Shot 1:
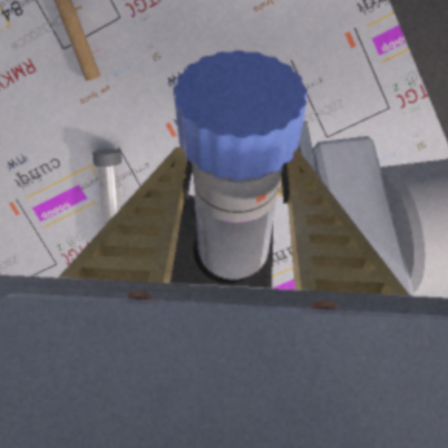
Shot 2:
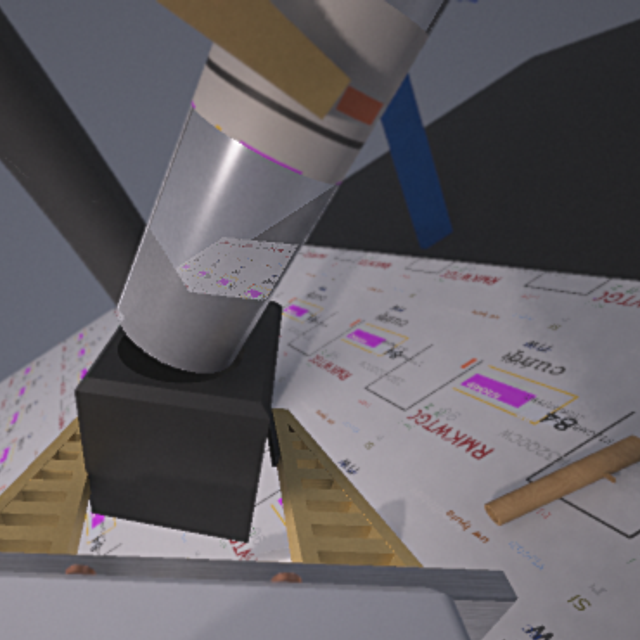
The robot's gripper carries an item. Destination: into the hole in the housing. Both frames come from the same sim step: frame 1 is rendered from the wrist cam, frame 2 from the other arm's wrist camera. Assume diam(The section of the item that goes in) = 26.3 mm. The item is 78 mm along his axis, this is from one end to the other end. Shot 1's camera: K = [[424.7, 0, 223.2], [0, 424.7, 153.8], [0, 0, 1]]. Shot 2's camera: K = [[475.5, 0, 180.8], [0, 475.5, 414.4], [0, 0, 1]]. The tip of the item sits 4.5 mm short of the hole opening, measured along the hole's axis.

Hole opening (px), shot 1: (227, 247)
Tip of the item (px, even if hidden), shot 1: (233, 247)
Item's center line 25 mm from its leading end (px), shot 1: (234, 211)
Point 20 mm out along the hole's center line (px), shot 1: (227, 239)
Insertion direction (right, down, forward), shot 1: [0.02, 0.34, 0.94]
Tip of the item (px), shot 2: (176, 333)
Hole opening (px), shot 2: (181, 347)
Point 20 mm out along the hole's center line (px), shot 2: (183, 256)
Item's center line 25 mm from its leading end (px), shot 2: (229, 221)
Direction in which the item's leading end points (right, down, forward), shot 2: [-0.38, 0.68, 0.63]
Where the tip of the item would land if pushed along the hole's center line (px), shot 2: (176, 352)
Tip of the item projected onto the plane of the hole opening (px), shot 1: (233, 249)
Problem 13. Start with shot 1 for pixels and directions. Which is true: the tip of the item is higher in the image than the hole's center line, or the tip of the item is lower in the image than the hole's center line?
Lower
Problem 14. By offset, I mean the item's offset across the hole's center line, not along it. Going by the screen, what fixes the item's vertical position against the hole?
Bring it higher
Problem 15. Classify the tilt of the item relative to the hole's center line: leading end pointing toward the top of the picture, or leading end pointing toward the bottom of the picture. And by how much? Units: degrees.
22° down
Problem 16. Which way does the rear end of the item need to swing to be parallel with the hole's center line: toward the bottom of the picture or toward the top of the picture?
Down
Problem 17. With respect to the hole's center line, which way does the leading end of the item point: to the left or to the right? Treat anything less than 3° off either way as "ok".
ok
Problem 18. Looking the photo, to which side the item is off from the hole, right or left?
Right
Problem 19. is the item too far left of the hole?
no
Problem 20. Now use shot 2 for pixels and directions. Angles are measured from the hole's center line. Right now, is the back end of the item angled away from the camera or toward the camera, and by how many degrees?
Toward the camera, 5 degrees
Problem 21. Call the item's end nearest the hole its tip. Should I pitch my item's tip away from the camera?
No.
